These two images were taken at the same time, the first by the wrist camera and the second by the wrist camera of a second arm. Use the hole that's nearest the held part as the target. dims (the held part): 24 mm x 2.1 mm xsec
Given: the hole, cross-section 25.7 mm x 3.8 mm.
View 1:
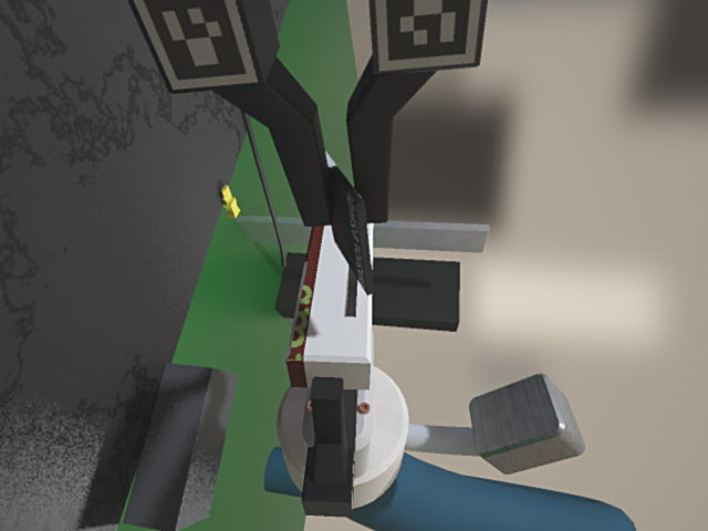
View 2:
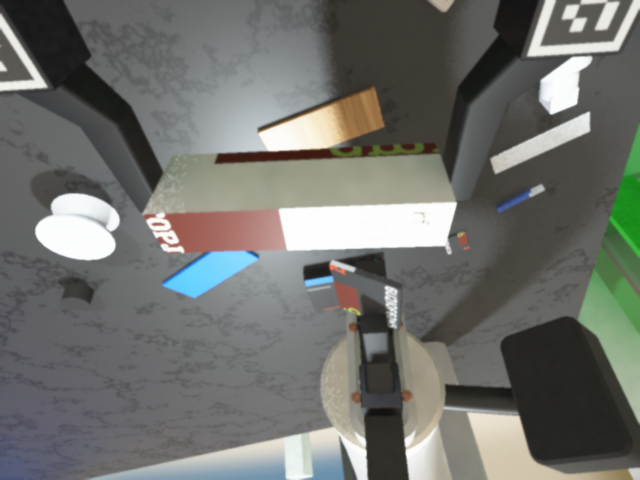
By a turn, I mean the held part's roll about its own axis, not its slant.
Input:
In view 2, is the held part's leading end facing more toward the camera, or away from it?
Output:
toward
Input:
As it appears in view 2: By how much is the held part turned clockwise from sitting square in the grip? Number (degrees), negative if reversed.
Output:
26
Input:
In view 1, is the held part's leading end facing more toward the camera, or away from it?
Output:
away
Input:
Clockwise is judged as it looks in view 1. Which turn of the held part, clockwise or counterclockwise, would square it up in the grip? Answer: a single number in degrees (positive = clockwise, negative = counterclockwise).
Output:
26
